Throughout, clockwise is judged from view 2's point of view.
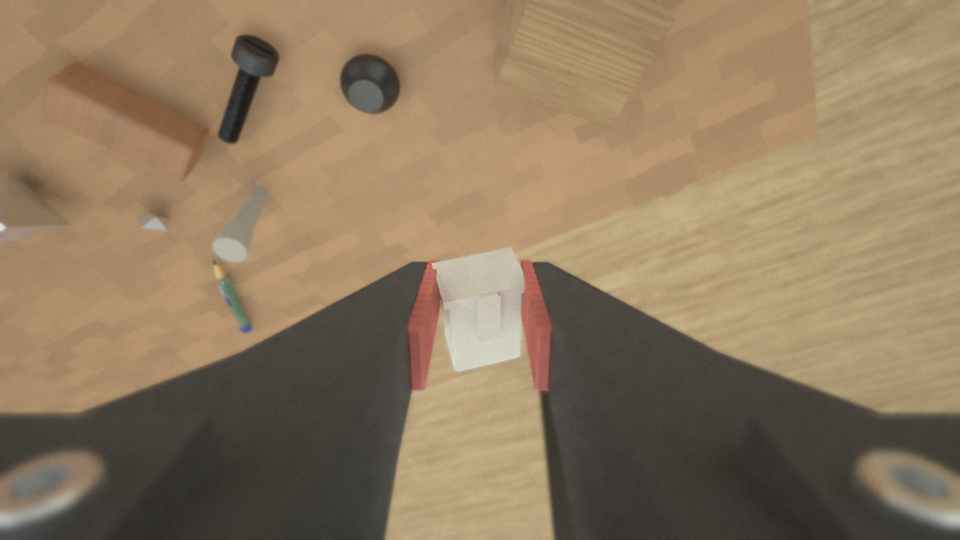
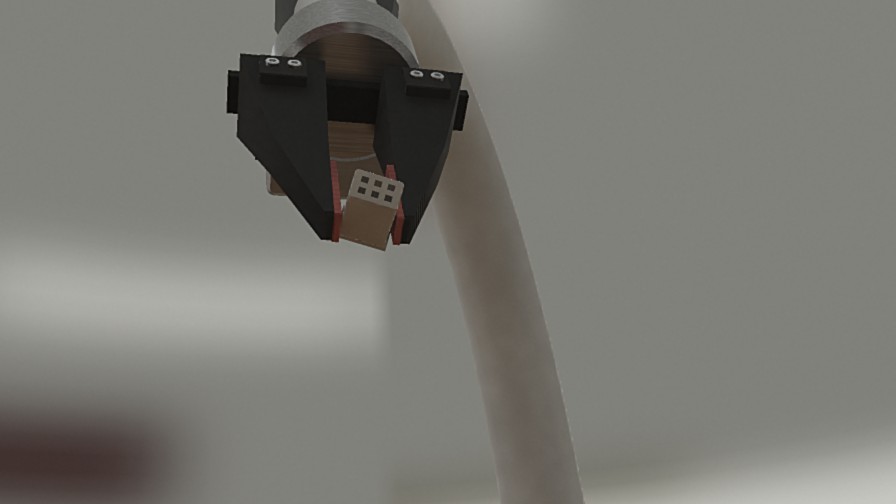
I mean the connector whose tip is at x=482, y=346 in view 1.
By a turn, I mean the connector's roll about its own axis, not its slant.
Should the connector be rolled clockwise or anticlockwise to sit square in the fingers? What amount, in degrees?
Anticlockwise, 15 degrees

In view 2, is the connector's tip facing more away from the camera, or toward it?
Toward
